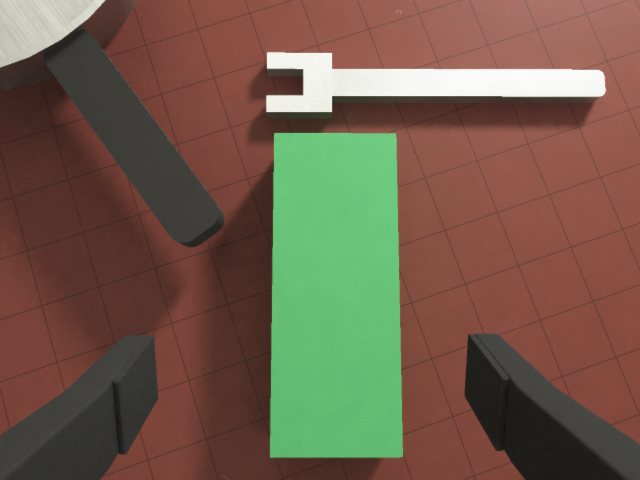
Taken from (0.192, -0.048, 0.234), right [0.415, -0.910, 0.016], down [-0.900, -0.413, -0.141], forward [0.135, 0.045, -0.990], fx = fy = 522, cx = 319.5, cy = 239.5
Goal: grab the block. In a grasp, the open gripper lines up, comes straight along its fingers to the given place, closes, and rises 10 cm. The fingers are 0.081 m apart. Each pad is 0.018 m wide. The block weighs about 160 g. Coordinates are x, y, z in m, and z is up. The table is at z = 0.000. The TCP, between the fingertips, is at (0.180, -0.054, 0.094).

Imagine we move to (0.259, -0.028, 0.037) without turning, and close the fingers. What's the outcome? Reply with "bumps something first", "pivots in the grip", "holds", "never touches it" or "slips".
never touches it

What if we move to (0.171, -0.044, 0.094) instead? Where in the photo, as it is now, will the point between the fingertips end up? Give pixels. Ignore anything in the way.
(262, 383)

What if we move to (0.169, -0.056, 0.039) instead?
(306, 382)

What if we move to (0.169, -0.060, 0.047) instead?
(314, 391)

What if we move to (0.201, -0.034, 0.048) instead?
(286, 276)

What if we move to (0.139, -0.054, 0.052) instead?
(260, 469)

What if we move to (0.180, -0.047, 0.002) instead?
(298, 339)

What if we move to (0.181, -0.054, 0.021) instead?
(312, 345)

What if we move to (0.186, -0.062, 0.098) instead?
(352, 359)
